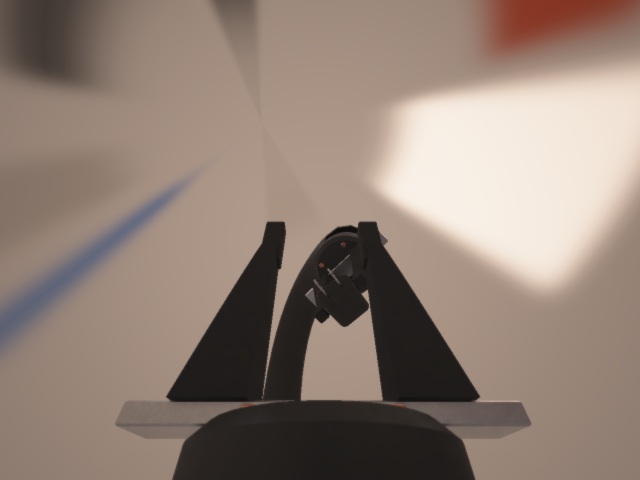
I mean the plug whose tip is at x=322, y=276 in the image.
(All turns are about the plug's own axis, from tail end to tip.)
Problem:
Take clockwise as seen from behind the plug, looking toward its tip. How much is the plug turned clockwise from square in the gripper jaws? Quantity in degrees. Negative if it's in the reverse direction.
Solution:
7.6
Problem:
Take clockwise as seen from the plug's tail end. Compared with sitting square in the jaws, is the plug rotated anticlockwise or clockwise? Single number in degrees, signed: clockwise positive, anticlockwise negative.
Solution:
7.6
